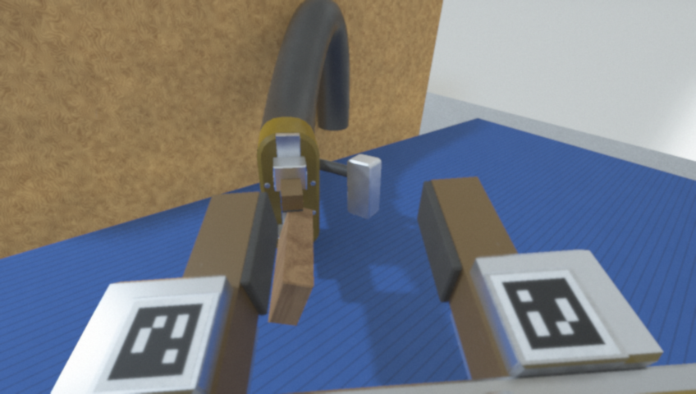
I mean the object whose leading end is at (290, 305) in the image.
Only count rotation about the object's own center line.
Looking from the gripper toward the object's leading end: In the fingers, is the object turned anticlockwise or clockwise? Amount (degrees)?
Anticlockwise, 17°
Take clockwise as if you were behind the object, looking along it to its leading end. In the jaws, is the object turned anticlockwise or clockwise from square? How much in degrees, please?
Anticlockwise, 17°
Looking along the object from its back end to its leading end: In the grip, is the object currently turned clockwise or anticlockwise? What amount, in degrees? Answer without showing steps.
Anticlockwise, 17°
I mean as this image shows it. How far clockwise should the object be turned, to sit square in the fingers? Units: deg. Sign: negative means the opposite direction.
-17
